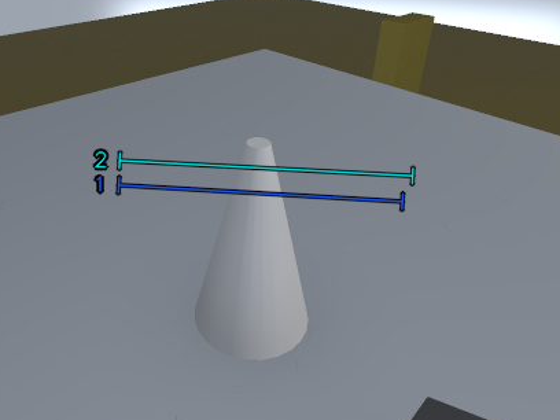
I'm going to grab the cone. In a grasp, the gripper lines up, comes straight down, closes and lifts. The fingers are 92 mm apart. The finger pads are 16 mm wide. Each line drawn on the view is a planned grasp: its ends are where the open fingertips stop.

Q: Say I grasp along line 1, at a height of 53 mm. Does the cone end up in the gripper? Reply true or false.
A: true
